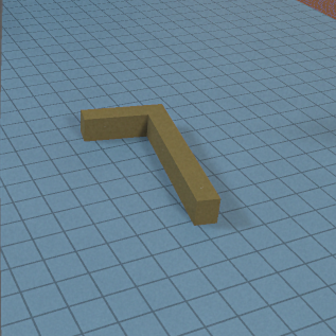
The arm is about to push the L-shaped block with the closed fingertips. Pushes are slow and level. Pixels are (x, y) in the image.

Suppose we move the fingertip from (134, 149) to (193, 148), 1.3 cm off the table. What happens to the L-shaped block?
It slides, and turns counterclockwise by about 15° (seen from above).
